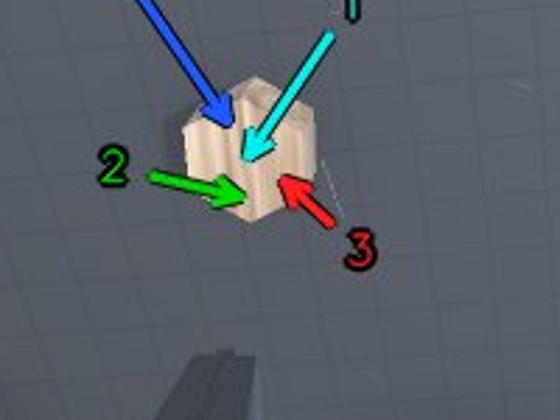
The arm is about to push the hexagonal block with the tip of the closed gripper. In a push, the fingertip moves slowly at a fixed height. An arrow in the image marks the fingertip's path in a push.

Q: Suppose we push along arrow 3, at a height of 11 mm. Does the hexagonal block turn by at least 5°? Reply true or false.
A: false
